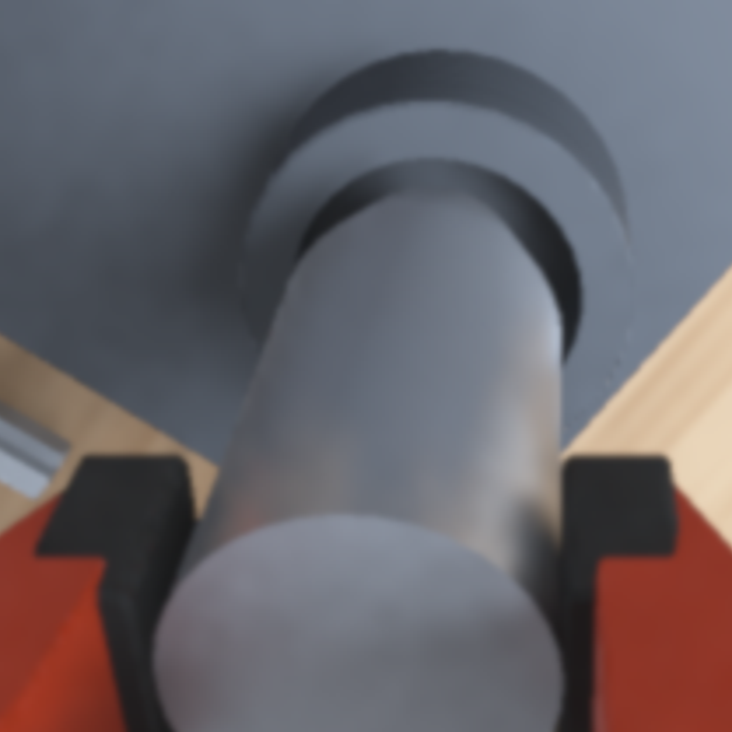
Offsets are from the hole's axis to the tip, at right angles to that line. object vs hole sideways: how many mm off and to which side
1 mm, left
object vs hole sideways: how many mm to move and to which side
1 mm, right
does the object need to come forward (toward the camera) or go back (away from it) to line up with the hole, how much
back, 4 mm
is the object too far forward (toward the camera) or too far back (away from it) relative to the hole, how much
too far forward, 4 mm
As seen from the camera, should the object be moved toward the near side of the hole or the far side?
far
